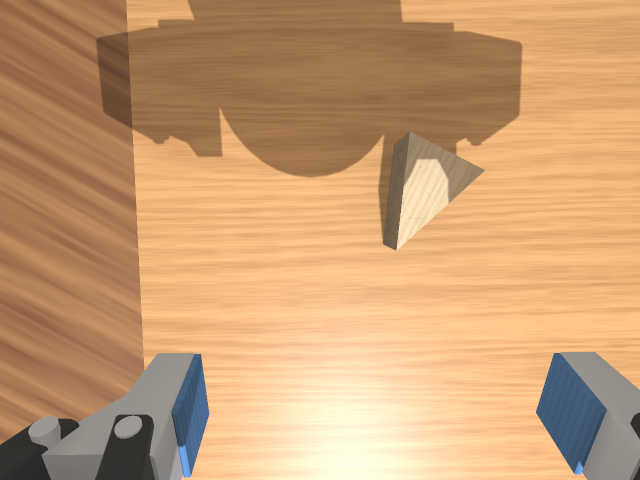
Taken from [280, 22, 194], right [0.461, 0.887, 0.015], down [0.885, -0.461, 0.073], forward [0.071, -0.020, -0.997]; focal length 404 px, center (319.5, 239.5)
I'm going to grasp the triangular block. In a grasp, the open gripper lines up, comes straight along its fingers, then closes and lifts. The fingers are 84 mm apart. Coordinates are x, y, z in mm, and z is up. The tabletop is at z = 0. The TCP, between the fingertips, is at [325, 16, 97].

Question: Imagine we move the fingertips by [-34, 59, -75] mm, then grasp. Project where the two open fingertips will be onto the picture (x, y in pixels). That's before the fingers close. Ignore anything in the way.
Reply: [335, 175] and [532, 176]

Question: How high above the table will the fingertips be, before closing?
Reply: 21 mm

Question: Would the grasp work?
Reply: Yes.

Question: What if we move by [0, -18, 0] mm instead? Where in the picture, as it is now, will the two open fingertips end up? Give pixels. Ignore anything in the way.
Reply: [140, 417] and [478, 416]

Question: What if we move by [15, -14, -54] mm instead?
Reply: [229, 374] and [447, 373]

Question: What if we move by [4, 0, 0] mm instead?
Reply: [213, 397] and [549, 396]

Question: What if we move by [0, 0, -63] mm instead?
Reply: [247, 317] and [455, 317]

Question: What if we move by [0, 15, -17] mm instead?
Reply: [266, 336] and [556, 335]

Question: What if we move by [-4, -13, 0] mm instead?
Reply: [152, 394] and [490, 392]

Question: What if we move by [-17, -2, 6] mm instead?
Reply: [155, 336] and [520, 335]
